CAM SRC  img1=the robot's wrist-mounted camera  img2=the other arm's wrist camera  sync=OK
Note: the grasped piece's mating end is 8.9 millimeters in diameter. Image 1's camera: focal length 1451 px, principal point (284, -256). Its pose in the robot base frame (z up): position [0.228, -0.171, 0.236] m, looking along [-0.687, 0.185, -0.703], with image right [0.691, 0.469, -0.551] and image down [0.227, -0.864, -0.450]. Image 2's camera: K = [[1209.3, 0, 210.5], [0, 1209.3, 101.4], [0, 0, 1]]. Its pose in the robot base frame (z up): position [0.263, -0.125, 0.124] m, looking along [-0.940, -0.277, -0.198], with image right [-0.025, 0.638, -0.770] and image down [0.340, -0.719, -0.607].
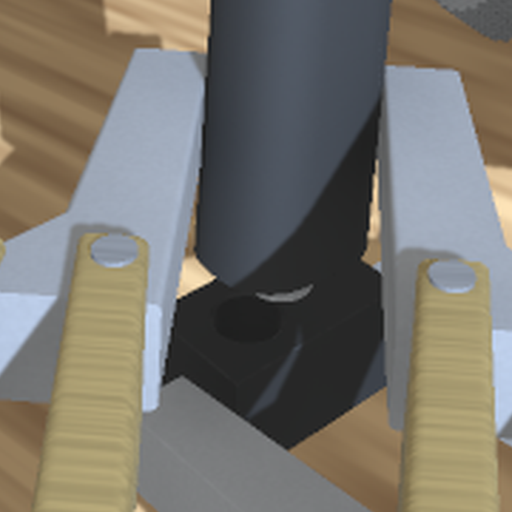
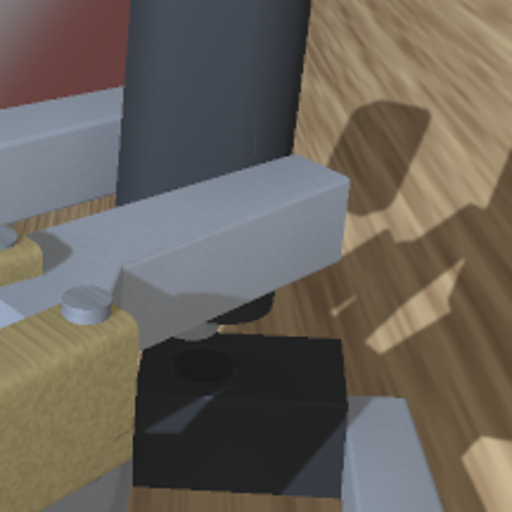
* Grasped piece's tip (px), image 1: (278, 281)
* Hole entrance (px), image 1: (247, 316)
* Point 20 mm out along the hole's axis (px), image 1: (251, 187)
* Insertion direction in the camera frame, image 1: [-0.03, 0.96, 0.28]
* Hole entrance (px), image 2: (204, 363)
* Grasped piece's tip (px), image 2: (188, 324)
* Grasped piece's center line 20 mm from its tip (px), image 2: (201, 193)
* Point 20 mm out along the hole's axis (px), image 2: (208, 242)
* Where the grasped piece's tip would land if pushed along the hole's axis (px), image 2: (186, 392)
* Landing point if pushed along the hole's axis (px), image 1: (276, 354)

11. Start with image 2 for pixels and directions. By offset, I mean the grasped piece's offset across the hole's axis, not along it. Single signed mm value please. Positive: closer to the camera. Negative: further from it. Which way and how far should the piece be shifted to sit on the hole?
-7.9

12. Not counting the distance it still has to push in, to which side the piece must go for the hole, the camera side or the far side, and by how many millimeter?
To the far side, 7.9 mm.

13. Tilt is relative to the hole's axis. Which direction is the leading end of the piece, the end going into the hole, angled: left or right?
left

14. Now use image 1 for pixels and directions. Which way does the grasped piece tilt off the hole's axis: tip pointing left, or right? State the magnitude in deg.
Left, 2.4°

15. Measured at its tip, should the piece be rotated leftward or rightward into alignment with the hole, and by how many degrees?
Rightward, 2.4°
